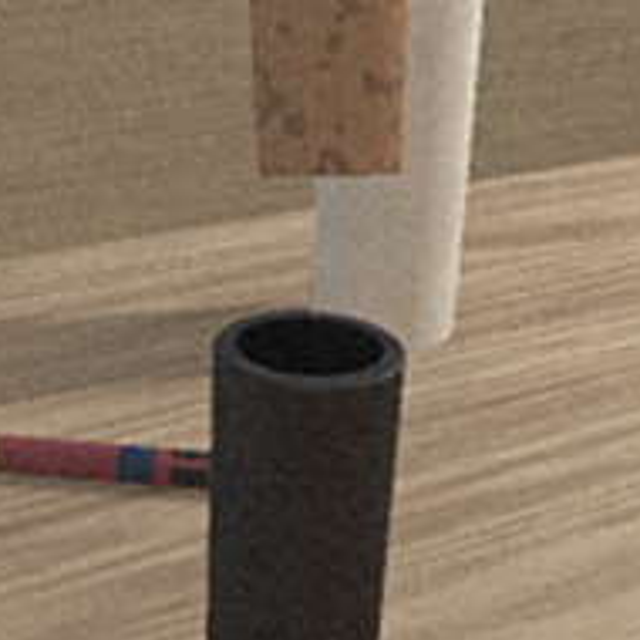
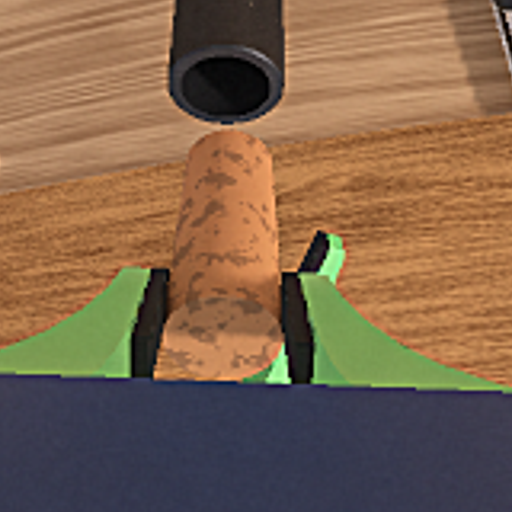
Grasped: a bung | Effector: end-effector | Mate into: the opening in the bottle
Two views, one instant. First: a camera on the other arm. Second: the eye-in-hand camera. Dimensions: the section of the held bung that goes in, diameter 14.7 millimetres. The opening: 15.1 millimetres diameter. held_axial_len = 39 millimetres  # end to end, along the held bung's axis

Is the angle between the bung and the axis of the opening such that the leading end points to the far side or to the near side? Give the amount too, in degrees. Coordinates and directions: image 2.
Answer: 16° to the far side

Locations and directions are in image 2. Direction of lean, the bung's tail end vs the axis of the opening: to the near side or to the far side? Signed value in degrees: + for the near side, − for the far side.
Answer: 16
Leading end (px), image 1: (330, 174)
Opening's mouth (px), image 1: (309, 345)
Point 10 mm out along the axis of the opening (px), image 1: (315, 246)
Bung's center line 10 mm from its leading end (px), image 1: (329, 58)
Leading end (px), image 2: (229, 165)
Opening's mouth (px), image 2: (225, 87)
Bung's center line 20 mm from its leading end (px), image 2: (226, 246)
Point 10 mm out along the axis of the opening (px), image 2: (223, 132)
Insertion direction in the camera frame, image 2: [0.03, -0.89, 0.45]
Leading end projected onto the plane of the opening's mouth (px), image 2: (232, 87)
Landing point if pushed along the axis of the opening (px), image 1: (320, 345)
